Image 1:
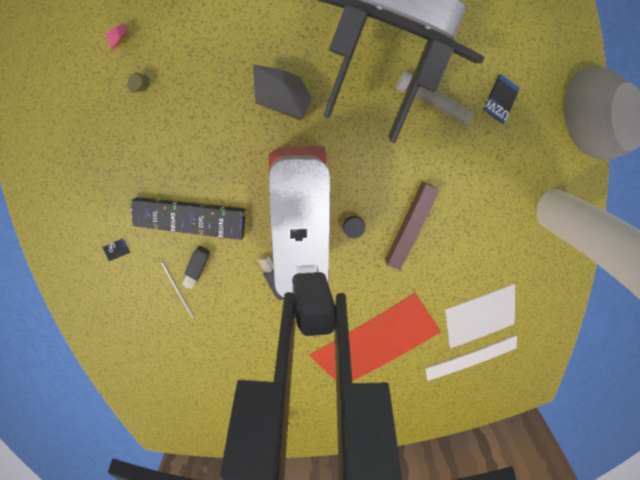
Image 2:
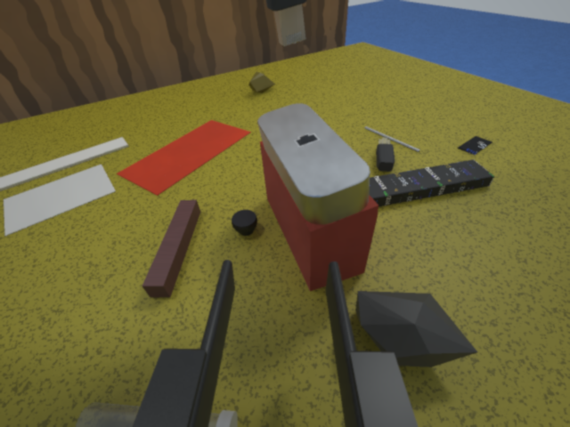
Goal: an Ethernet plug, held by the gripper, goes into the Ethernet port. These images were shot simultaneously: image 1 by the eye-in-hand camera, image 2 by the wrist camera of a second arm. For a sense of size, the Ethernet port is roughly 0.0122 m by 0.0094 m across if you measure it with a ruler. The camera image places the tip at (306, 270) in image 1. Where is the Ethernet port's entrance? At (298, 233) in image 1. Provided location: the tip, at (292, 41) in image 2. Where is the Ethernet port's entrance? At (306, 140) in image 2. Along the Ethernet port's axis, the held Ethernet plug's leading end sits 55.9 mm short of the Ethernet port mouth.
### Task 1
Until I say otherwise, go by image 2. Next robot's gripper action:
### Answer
It's lined up and straight, so guide it straight in.
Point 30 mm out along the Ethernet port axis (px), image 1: (302, 250)
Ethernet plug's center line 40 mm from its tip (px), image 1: (315, 312)
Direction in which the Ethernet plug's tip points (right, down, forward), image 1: [-0.13, -0.37, 0.92]
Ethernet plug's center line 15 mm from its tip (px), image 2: (287, 5)
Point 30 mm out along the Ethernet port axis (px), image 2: (300, 93)
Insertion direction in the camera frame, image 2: [0.18, 0.68, 0.71]
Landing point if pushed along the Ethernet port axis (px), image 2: (306, 140)
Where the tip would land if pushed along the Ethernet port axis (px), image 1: (298, 233)
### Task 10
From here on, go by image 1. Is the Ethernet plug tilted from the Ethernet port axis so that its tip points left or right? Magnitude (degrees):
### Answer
Left, 0.1°
